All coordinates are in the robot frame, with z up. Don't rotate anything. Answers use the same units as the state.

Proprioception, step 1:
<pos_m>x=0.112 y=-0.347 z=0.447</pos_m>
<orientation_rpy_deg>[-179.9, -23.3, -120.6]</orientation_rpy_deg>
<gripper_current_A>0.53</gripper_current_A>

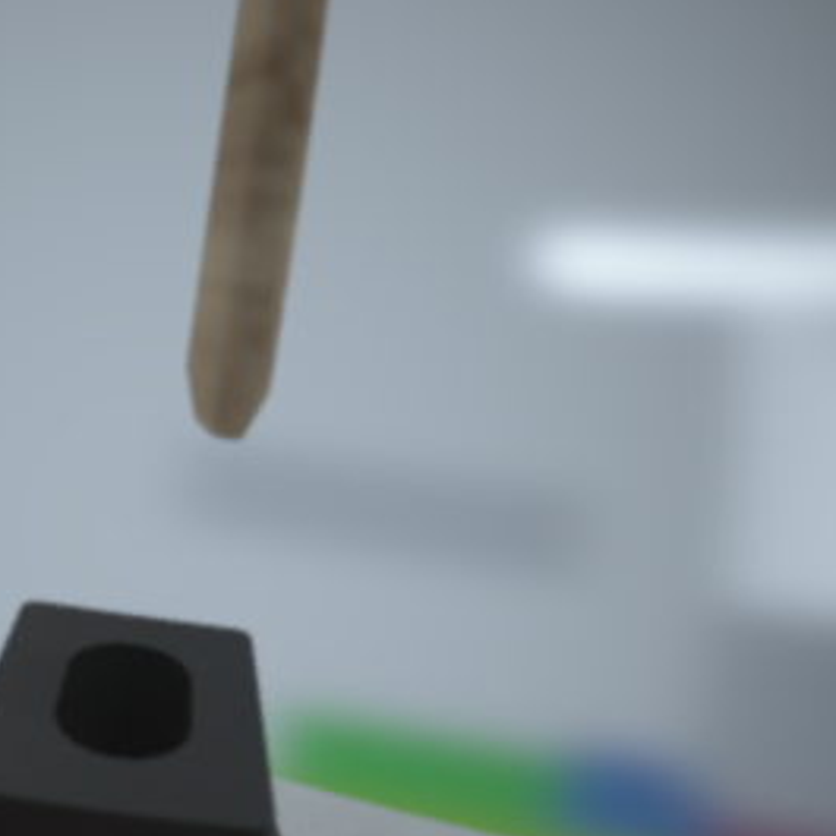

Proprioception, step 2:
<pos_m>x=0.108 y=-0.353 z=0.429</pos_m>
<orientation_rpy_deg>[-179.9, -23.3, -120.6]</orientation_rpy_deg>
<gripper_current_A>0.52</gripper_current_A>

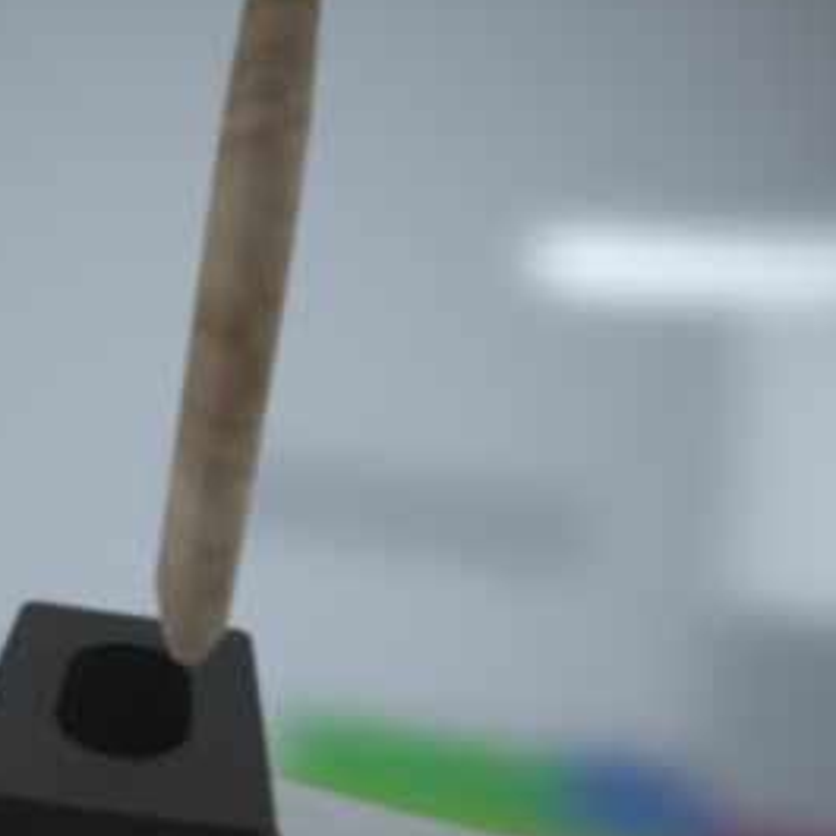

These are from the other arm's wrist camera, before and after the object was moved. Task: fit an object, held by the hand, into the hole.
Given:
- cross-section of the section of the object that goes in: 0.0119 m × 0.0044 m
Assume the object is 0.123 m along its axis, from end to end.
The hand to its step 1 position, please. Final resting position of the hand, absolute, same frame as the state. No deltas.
x=0.112 y=-0.347 z=0.447
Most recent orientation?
[-179.9, -23.3, -120.6]
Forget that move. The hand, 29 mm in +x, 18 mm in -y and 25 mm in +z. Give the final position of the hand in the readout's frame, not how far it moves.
x=0.137 y=-0.371 z=0.454
